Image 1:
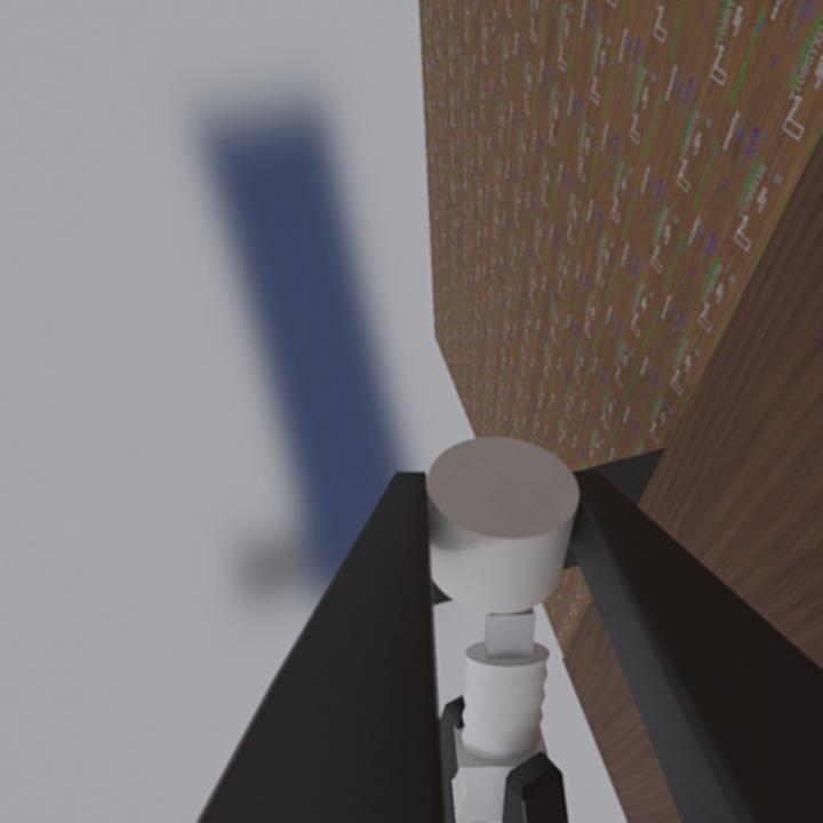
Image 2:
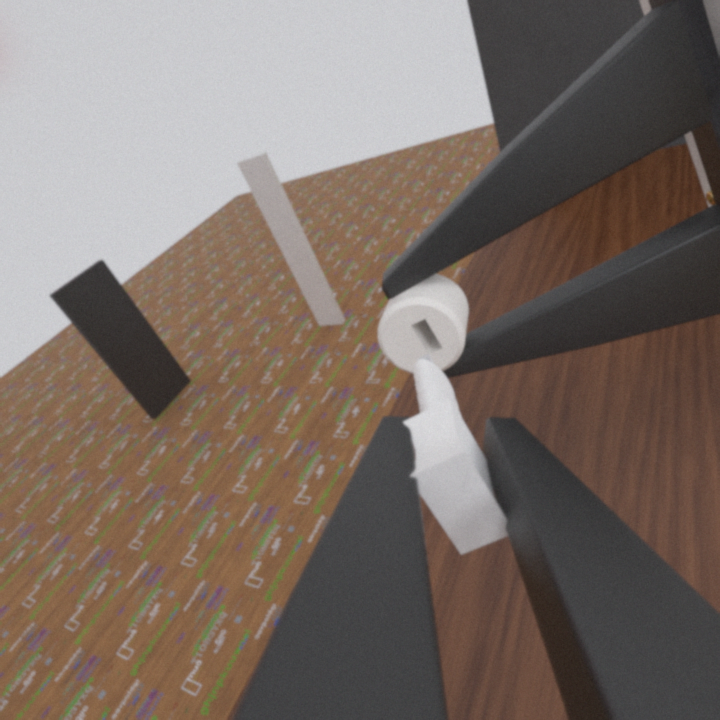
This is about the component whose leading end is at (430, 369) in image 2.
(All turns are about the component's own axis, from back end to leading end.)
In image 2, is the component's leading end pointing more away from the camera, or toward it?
Away
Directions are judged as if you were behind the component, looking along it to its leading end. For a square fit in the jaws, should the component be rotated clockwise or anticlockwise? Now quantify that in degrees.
Clockwise, 31°
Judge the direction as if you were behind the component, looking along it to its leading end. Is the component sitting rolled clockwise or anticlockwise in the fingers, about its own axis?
Anticlockwise
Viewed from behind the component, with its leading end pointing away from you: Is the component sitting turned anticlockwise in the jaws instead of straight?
Yes
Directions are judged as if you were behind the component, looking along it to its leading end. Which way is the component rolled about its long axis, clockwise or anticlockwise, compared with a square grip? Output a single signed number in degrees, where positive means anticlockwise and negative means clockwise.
31
